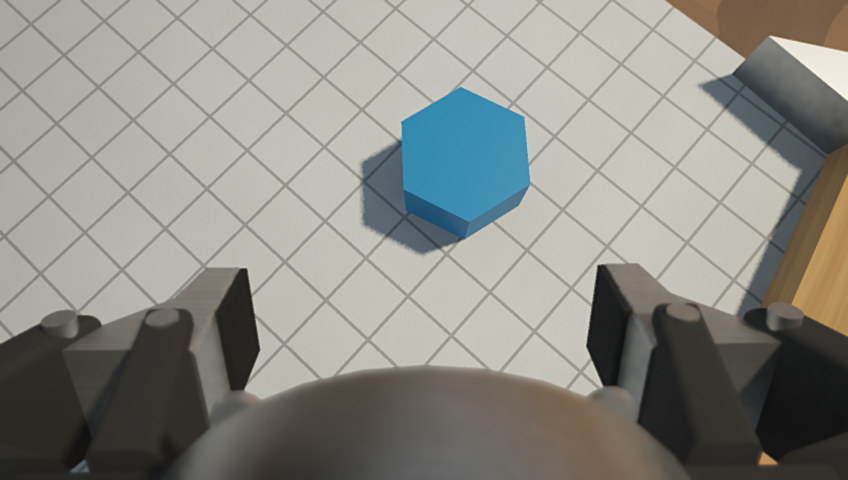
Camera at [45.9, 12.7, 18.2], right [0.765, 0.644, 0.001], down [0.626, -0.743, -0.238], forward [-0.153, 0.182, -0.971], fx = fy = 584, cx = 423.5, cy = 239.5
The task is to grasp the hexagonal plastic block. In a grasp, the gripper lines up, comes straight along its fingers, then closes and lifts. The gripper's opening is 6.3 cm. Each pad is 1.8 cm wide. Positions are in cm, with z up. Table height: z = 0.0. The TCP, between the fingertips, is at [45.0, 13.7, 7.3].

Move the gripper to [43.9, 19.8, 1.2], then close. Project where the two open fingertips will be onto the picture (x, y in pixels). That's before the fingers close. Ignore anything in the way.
[417, 158] and [621, 156]

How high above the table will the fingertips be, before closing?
1.2 cm

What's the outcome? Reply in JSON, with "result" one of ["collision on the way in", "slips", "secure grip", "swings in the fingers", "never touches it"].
{"result": "collision on the way in"}

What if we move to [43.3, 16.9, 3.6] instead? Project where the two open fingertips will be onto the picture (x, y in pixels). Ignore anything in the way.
[332, 191] and [571, 188]

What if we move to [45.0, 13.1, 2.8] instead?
[286, 348] and [529, 346]

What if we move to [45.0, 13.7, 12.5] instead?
[103, 250] and [732, 244]

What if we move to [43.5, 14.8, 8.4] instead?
[215, 199] and [575, 195]

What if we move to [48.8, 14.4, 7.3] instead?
[429, 415] and [780, 411]

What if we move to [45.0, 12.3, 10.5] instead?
[104, 363] and [596, 358]

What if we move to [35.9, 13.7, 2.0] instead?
[83, 133] and [294, 131]

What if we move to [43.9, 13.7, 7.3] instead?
[209, 269] and [540, 266]
